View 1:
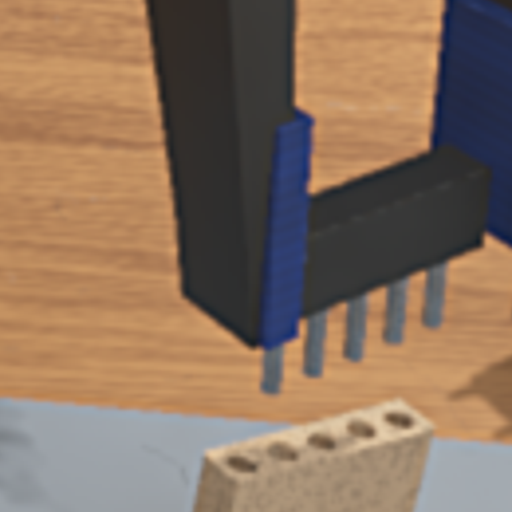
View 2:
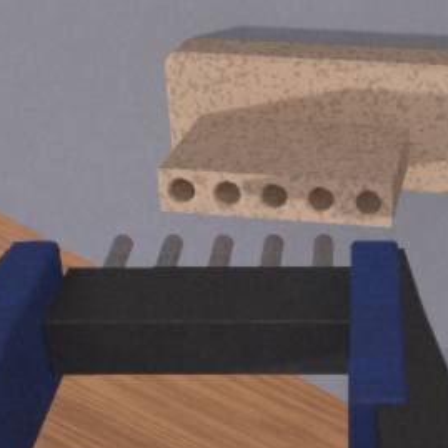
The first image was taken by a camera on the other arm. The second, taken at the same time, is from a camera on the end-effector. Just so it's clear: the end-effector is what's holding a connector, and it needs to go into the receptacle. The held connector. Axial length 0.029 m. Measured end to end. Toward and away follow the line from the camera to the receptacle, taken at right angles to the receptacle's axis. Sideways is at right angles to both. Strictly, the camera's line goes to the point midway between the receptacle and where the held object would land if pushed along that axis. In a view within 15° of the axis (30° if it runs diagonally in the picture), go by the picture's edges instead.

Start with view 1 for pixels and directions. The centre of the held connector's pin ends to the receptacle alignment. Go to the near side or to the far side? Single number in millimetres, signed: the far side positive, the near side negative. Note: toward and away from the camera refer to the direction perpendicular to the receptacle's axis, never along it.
-5.7
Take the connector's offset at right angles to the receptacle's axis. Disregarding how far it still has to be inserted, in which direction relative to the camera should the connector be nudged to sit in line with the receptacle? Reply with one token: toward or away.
toward
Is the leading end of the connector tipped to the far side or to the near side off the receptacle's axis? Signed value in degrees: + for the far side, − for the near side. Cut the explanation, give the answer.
6
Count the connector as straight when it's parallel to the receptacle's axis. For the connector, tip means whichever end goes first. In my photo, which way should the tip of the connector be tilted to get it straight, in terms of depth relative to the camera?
Toward the camera
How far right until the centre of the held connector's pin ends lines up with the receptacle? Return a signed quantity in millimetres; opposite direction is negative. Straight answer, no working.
-1.7
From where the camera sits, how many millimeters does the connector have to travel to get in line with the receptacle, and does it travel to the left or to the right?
1.7 mm, to the left
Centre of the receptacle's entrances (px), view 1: (322, 439)
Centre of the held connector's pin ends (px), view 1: (353, 355)
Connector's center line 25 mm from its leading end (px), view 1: (364, 216)
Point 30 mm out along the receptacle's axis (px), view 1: (360, 268)
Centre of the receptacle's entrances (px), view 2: (273, 197)
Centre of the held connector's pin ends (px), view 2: (223, 242)
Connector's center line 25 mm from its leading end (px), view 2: (202, 332)
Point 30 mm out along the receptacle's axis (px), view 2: (226, 289)
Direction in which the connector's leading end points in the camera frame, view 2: [-0.01, -0.46, 0.89]
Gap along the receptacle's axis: 12.3 mm
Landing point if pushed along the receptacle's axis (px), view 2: (243, 208)
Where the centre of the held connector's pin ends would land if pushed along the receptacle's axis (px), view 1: (337, 423)
